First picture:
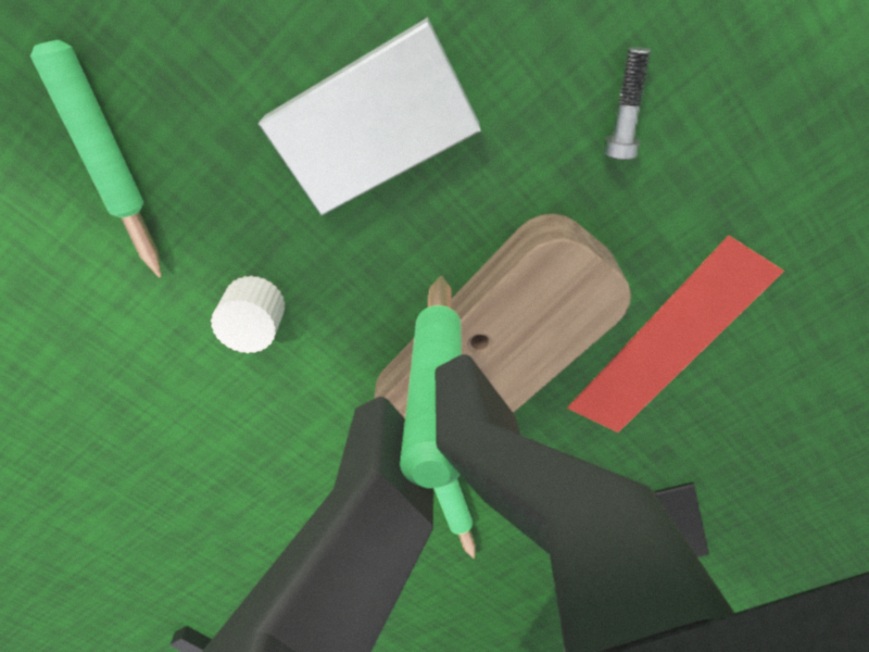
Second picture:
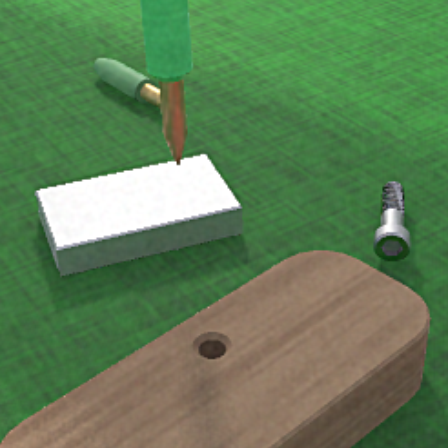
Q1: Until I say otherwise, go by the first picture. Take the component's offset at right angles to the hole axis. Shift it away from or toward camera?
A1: Away

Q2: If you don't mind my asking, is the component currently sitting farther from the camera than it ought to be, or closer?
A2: closer

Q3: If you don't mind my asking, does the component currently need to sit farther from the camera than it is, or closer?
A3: farther

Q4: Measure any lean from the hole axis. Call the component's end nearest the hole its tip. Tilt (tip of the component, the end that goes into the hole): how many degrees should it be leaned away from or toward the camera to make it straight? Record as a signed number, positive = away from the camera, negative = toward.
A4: -3°

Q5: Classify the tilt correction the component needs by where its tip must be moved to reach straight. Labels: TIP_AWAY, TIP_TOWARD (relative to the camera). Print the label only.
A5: TIP_TOWARD

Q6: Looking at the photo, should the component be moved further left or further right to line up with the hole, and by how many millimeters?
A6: Further right, 9.3 mm

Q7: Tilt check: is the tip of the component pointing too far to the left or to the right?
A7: right
